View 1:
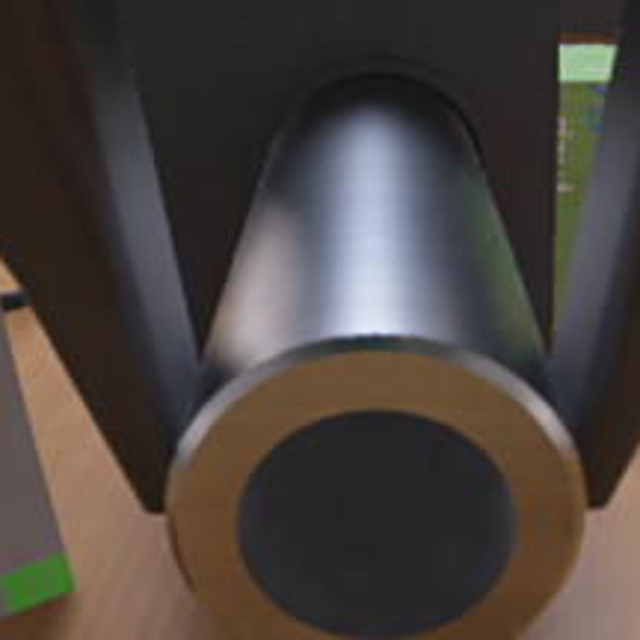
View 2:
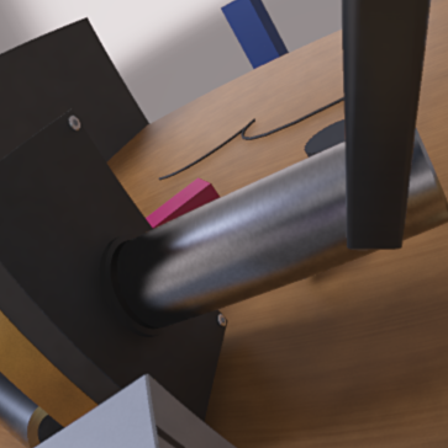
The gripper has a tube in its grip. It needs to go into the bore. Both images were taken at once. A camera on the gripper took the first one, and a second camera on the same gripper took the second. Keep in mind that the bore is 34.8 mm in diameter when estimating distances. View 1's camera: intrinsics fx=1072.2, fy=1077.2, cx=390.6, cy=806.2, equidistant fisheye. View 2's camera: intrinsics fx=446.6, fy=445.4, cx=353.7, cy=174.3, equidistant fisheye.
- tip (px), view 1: (372, 175)
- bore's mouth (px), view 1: (378, 169)
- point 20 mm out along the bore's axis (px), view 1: (379, 202)
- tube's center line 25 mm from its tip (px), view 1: (373, 219)
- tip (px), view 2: (150, 282)
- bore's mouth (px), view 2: (144, 283)
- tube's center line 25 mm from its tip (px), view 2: (202, 261)
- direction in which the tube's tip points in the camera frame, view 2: [-0.91, 0.39, 0.16]
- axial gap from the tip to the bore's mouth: 4 mm
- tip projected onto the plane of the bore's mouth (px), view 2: (143, 285)
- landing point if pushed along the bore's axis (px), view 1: (372, 169)
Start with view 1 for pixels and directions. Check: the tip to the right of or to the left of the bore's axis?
left
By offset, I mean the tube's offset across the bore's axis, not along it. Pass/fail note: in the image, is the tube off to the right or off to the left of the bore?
Off to the left
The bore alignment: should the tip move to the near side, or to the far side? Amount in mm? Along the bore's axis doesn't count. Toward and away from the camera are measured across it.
0 mm
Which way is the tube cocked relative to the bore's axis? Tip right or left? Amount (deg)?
0°
